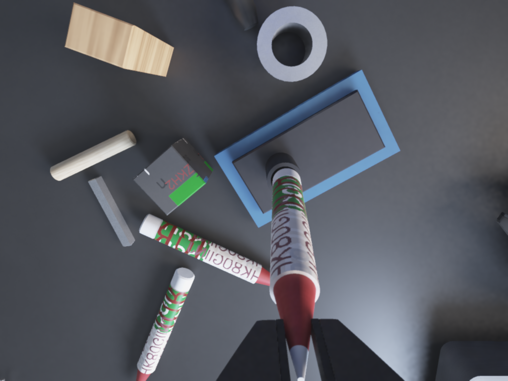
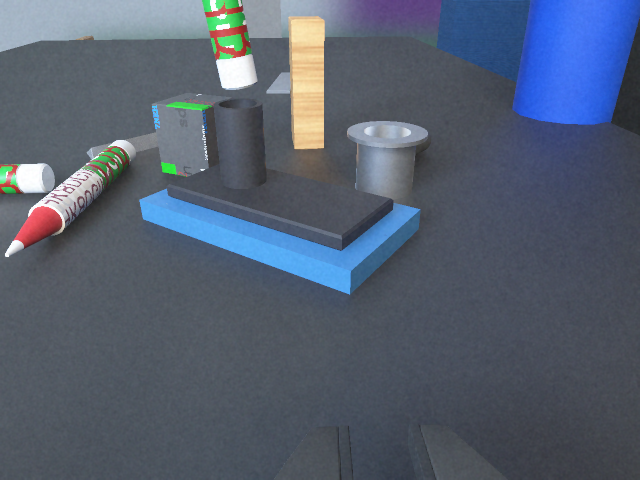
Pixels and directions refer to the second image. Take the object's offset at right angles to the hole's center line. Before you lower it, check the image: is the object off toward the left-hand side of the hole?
No
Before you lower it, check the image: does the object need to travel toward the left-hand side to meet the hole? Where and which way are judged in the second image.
Yes
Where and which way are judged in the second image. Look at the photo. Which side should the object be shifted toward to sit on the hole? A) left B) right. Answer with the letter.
A
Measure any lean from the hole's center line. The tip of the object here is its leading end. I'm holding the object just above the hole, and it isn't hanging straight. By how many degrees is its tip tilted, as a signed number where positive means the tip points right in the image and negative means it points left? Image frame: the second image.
8°
